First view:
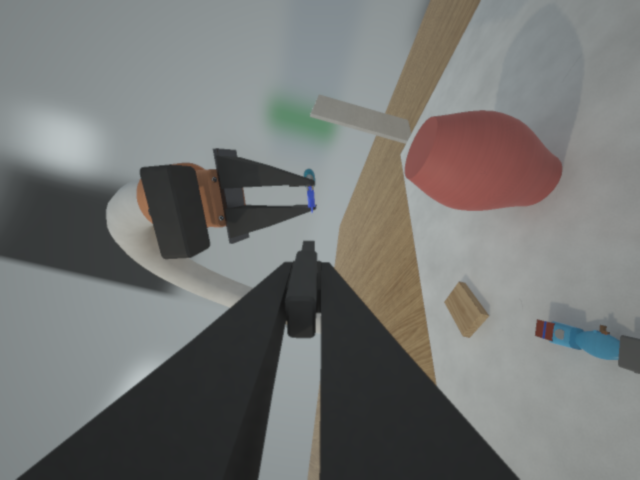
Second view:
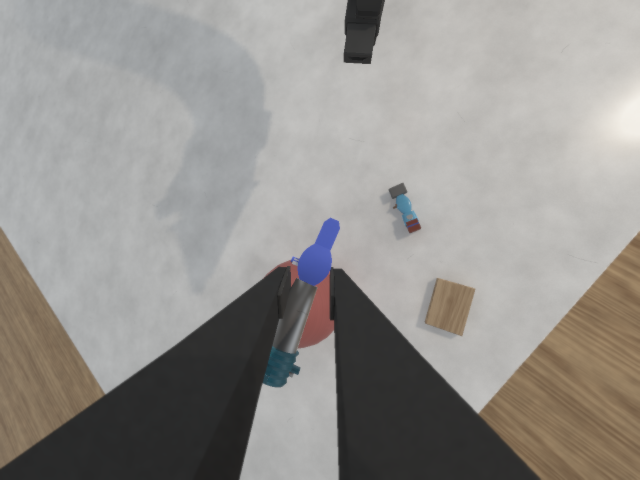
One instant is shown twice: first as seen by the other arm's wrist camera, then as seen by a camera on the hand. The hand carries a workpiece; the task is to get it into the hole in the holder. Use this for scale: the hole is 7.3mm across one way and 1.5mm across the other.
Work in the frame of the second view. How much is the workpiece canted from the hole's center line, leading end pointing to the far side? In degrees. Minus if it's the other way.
4.2
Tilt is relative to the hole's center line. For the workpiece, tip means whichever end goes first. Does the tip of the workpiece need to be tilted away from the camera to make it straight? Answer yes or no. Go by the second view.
no
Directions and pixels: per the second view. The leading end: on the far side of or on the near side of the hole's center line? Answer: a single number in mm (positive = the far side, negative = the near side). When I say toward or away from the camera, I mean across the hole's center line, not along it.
-1.3
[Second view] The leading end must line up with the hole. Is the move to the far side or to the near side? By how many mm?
far side, 1.3 mm
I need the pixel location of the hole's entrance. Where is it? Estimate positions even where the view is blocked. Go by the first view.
(309, 252)
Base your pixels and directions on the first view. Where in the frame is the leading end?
(312, 211)
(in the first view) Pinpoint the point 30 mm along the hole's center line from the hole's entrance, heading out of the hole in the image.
(311, 229)
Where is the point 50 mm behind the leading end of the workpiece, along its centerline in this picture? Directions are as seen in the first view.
(309, 182)
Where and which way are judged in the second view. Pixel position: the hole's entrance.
(357, 59)
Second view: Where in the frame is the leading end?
(334, 219)
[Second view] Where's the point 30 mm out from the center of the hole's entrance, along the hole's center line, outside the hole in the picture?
(347, 129)
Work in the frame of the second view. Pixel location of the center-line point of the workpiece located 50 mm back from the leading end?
(280, 342)
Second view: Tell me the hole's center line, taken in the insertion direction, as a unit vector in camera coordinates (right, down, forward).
[0.14, -0.99, 0.05]
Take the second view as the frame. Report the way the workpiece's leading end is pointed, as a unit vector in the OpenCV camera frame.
[0.40, -0.91, 0.11]
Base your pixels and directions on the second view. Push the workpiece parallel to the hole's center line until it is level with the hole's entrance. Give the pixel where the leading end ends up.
(357, 56)
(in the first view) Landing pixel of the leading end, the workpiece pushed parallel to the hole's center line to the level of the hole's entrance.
(306, 252)
